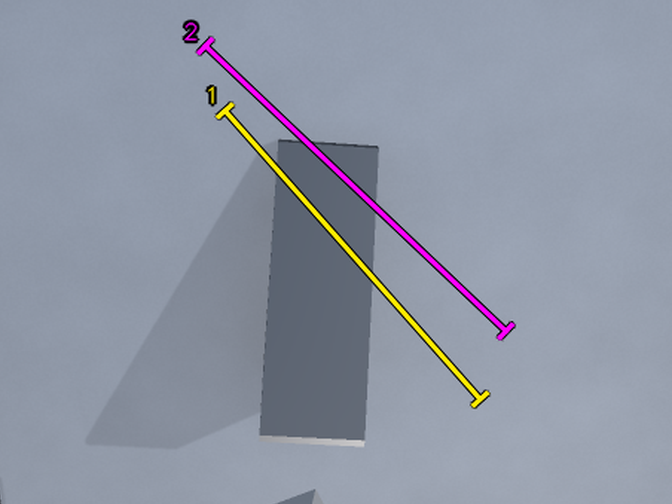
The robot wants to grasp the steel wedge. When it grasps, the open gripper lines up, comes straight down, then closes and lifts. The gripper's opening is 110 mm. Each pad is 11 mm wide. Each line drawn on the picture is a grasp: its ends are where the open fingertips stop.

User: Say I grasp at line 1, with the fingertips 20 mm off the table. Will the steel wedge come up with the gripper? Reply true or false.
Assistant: false
